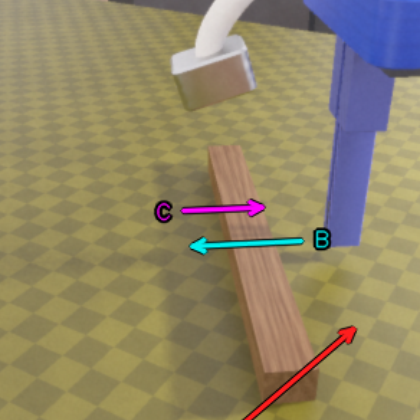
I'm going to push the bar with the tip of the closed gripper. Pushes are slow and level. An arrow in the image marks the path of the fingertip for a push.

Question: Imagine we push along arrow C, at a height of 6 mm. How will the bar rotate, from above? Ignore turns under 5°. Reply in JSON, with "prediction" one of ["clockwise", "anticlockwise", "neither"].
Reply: {"prediction": "clockwise"}
